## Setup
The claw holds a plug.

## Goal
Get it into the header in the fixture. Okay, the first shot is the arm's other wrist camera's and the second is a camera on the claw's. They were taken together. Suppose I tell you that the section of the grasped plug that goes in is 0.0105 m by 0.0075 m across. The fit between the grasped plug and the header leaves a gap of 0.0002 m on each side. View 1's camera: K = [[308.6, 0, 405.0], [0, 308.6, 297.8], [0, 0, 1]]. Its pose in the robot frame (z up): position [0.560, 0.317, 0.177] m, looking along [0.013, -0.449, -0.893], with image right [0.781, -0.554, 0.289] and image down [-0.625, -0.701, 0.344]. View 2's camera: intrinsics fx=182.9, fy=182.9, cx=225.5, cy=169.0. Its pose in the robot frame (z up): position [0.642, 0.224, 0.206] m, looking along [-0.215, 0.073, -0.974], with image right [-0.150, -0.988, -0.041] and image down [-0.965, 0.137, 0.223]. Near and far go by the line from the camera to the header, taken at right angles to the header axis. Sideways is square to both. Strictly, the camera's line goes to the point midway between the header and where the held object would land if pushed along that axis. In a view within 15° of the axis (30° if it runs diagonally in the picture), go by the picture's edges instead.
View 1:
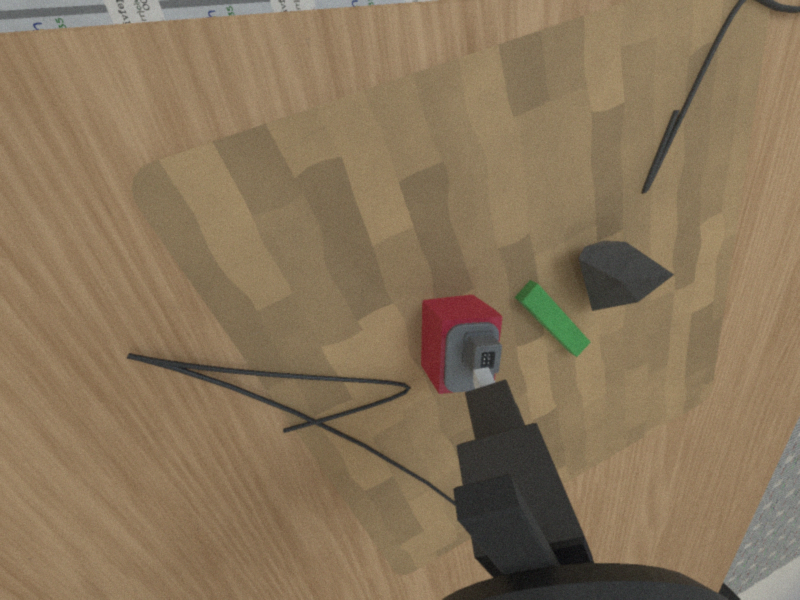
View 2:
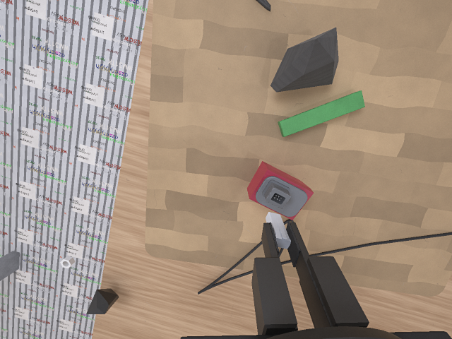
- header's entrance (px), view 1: (487, 360)
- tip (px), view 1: (481, 376)
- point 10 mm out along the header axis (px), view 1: (495, 371)
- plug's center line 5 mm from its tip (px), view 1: (484, 383)
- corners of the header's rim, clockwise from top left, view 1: (481, 352), (495, 351), (493, 368), (480, 369)
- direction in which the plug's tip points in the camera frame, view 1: [-0.08, -0.50, 0.86]
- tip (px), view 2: (272, 216)
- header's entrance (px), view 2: (278, 198)
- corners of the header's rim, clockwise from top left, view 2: (275, 192), (286, 198), (281, 204), (270, 199)
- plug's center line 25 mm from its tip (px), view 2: (280, 241)
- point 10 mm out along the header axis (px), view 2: (280, 204)
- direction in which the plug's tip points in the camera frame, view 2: [0.00, -0.46, 0.89]
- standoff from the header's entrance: 15.2 mm
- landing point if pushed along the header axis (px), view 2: (270, 206)
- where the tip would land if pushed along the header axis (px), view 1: (470, 359)
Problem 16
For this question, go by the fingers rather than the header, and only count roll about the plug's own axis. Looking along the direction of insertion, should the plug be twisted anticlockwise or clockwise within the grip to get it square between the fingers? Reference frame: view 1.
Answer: anticlockwise
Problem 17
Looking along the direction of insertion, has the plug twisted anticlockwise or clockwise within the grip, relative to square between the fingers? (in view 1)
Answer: clockwise
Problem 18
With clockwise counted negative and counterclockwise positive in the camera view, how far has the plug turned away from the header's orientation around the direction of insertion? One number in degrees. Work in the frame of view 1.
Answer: +9°
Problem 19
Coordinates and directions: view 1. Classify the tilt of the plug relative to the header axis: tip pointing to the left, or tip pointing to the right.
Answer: right
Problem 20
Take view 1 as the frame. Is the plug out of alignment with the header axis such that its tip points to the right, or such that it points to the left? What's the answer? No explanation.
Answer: right
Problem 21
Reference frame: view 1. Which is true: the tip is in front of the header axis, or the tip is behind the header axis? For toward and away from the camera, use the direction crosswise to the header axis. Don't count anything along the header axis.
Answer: in front
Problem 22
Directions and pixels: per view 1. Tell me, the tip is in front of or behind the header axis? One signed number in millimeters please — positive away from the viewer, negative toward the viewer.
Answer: -7.1
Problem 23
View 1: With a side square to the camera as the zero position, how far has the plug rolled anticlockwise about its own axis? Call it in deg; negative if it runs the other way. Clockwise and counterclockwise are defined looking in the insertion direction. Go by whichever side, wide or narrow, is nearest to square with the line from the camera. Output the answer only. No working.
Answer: -15
